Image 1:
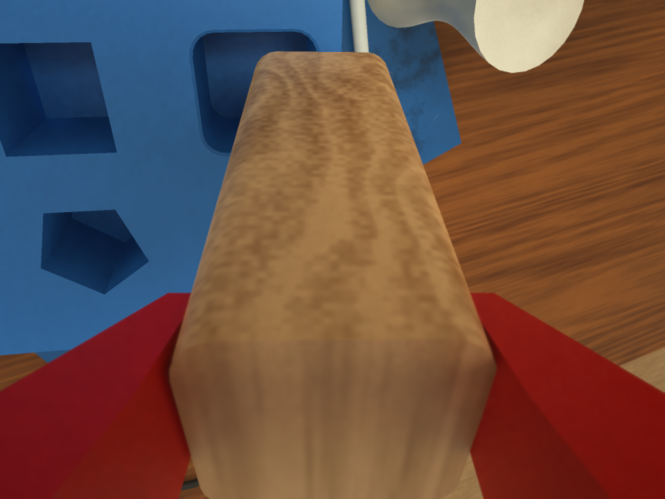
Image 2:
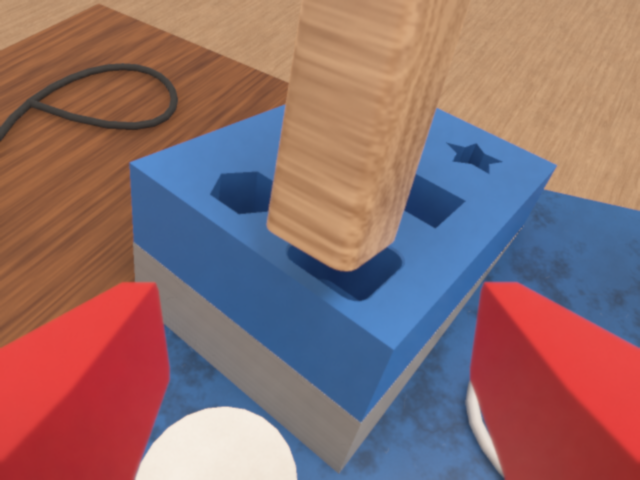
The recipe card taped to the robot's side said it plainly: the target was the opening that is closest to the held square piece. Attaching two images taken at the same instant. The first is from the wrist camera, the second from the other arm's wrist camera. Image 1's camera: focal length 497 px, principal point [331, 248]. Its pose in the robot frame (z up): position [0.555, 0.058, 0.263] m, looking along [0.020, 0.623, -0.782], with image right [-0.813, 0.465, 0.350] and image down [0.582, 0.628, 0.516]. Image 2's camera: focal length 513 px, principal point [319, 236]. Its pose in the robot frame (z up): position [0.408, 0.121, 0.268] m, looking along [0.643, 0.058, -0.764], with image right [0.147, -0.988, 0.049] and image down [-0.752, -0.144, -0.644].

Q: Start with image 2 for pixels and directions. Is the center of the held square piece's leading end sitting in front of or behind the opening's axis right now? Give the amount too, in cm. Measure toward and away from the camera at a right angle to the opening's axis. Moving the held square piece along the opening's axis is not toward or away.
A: 1.74 cm in front

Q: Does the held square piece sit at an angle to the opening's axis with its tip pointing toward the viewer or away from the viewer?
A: Toward

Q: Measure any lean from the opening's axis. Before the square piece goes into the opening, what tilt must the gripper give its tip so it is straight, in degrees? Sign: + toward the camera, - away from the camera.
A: -7.3°

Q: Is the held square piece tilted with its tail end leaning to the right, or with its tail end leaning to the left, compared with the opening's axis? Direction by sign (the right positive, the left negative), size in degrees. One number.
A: -1.4

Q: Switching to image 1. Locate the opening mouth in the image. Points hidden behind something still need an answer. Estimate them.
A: [258, 96]

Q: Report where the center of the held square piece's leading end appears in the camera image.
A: [321, 117]

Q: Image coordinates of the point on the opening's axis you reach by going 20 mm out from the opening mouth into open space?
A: [259, 114]

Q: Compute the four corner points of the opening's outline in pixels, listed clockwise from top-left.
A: [188, 33], [317, 31], [317, 150], [205, 154]

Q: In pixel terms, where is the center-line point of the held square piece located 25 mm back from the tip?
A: [322, 154]

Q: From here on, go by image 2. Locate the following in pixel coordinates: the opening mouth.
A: [346, 255]

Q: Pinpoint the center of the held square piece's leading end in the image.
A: [332, 231]

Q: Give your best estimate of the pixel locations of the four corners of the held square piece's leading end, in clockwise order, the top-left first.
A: [258, 224], [321, 195], [400, 236], [345, 276]

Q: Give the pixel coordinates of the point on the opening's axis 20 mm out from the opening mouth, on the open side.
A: [357, 220]

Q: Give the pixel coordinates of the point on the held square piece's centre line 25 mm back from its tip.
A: [346, 172]

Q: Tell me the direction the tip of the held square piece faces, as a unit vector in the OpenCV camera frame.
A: [-0.19, 0.83, 0.52]

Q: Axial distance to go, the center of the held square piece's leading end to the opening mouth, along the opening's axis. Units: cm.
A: 2.44 cm

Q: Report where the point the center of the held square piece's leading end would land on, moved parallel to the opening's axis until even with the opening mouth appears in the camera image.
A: [320, 275]

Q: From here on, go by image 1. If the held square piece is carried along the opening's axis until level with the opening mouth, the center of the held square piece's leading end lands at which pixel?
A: [313, 95]

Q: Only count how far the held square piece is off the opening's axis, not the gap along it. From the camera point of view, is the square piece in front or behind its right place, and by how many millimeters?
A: Behind, 3.2 mm

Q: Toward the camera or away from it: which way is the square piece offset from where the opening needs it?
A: Away
